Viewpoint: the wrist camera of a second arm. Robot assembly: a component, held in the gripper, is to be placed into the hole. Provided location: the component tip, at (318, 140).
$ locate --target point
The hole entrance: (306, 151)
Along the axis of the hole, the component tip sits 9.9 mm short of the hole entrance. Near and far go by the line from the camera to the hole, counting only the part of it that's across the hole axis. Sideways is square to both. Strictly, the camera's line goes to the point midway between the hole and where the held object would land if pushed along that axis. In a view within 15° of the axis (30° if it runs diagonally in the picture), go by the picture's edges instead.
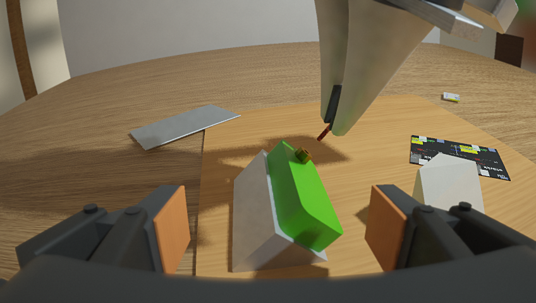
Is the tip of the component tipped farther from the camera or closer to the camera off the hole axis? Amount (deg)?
Unclear from this view: somewhere between 3 degrees farther and 51 degrees farther. I'd look again from closer, or from another side.

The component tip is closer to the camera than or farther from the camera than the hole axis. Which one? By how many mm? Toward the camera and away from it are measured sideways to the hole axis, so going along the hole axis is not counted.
Can't tell exactly from this view: somewhere between 1.0 mm closer and 12.0 mm farther. A closer look or another angle would help.

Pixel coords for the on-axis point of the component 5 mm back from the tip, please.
(323, 134)

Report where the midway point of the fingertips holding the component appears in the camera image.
(331, 126)

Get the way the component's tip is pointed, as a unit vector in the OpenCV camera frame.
[-0.55, 0.68, 0.49]

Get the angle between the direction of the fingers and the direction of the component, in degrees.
27 degrees

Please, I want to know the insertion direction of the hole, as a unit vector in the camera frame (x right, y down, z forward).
[-0.65, 0.70, 0.30]

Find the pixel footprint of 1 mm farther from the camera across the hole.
0.3

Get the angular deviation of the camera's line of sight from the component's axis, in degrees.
69 degrees

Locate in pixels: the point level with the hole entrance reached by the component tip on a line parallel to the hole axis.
(306, 151)

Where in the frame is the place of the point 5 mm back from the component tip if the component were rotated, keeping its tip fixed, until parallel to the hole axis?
(324, 134)

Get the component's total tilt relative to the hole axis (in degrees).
13 degrees
